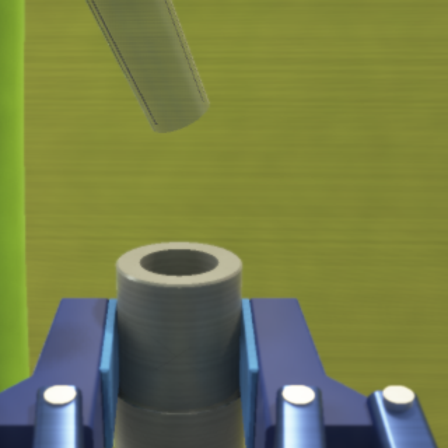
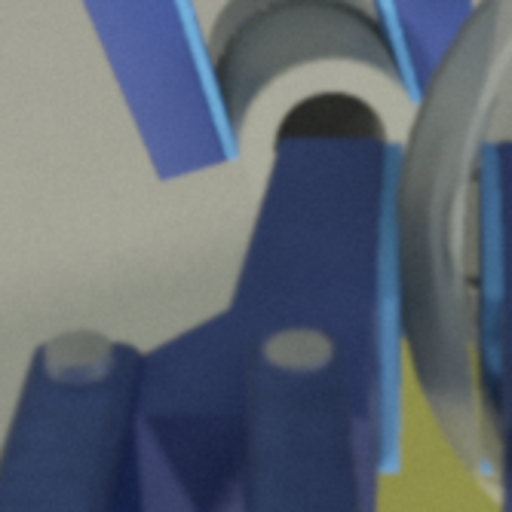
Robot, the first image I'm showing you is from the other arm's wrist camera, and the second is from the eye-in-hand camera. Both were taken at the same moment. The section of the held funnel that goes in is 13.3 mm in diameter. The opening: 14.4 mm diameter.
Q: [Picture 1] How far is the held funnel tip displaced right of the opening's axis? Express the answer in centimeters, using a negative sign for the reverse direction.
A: 0.0
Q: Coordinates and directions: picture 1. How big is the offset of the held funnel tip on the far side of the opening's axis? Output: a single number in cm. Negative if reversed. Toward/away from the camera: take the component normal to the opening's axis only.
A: 0.0
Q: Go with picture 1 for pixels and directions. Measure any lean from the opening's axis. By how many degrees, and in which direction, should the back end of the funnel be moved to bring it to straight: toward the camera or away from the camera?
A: 13°, away from the camera
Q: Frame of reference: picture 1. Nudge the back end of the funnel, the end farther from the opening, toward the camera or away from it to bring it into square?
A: Away from it
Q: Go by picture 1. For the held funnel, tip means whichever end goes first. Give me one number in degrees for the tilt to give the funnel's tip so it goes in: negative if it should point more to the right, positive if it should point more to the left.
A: +23°
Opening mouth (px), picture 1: x=179, y=262
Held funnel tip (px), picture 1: x=180, y=115
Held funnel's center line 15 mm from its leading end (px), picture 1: x=144, y=34
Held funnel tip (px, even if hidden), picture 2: x=357, y=223
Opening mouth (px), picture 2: x=331, y=145
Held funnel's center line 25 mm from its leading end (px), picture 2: x=461, y=228
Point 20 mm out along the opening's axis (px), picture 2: x=351, y=201
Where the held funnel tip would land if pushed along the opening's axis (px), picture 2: x=329, y=148
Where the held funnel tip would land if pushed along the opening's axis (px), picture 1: x=180, y=261
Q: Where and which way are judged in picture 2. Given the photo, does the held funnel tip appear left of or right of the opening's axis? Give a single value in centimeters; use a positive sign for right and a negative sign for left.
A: 0.0
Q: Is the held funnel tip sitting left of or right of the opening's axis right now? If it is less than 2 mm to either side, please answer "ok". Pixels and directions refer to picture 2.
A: ok
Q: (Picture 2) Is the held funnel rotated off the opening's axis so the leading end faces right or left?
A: Left
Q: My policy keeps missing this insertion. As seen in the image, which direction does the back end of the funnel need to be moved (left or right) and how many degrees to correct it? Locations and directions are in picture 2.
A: Left, 23 degrees
